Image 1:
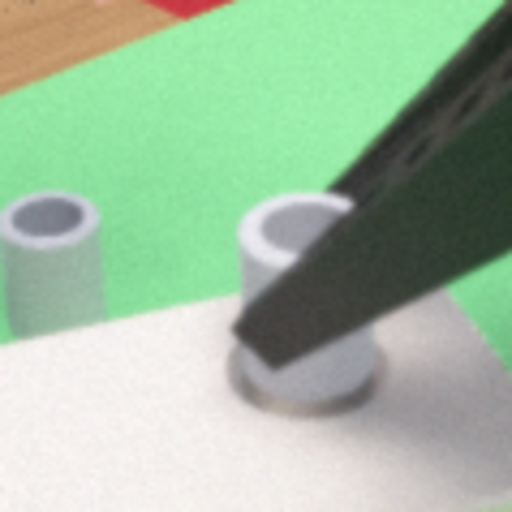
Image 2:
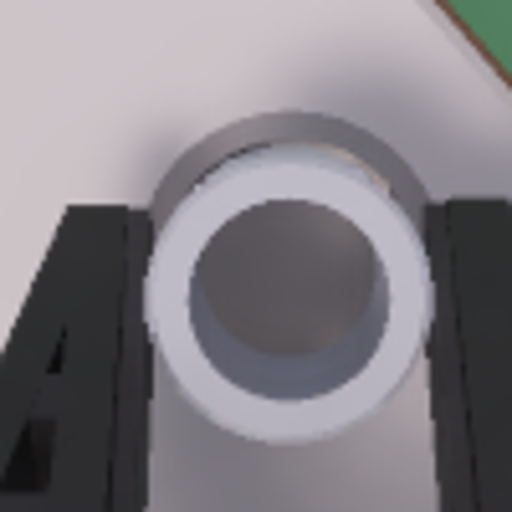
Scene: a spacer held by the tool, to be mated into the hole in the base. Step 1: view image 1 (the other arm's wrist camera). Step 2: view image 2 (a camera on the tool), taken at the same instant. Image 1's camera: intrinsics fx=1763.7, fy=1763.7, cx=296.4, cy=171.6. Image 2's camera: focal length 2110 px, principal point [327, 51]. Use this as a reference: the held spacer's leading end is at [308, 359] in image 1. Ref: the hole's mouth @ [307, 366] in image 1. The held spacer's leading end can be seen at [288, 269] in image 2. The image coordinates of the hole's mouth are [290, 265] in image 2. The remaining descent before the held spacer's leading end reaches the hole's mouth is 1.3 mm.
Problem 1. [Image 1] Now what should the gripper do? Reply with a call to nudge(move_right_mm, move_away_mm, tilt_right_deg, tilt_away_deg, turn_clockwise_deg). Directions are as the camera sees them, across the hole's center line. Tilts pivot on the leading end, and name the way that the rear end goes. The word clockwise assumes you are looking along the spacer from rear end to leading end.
nudge(-0.1, 0.2, 0, 0, 0)
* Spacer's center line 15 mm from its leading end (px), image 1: [307, 263]
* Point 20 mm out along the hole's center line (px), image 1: [306, 238]
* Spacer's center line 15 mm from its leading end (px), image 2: [289, 291]
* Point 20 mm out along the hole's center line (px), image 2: [291, 294]
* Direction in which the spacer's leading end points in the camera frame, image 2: [-0.02, 0.02, 1.00]
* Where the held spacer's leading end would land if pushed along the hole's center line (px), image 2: [288, 268]
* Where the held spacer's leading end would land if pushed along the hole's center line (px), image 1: [308, 367]
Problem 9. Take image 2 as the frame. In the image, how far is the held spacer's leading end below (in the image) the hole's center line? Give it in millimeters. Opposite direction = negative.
0.2
